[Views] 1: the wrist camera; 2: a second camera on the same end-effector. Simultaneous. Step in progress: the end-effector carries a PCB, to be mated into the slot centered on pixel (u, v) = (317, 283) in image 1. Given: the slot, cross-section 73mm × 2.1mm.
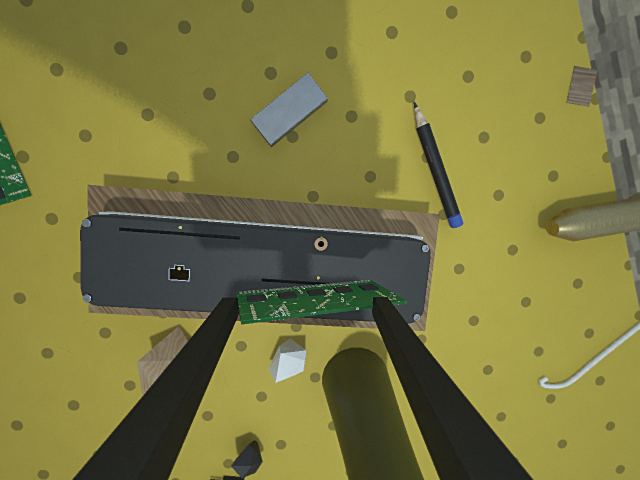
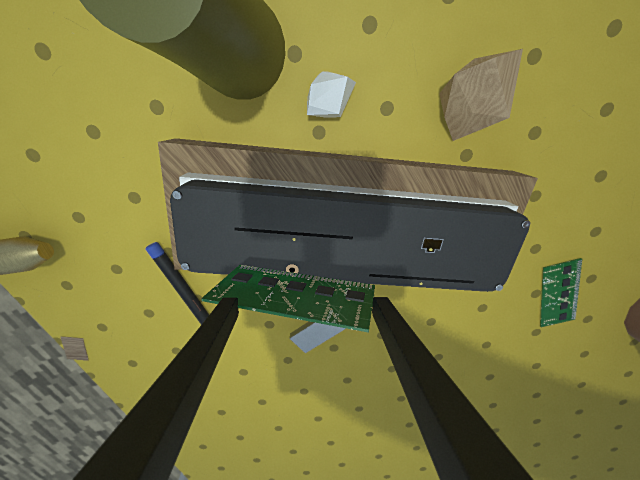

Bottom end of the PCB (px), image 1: (308, 286)
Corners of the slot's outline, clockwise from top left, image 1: (263, 278), (371, 285), (371, 288), (262, 281)
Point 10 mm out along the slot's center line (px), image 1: (318, 287)
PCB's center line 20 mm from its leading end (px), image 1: (321, 299)
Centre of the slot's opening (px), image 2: (294, 233)
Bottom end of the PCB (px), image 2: (303, 275)
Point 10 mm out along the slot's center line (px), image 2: (293, 240)
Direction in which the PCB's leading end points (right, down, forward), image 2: [0.24, -0.36, 0.90]
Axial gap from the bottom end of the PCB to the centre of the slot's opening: 36 mm
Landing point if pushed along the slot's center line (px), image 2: (305, 245)
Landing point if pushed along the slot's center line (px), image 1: (307, 271)
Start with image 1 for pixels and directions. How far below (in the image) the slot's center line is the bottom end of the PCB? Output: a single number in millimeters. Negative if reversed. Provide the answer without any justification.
-8
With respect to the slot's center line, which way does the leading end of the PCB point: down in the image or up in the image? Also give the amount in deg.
2 deg up
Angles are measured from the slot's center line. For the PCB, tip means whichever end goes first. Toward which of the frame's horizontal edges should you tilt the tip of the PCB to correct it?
Toward the bottom edge
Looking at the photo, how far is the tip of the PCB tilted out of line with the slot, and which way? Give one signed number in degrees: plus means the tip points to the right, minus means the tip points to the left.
-16°
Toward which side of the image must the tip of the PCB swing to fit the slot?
Right
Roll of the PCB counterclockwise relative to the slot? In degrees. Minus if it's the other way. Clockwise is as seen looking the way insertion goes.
4
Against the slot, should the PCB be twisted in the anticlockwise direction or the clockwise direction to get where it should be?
clockwise
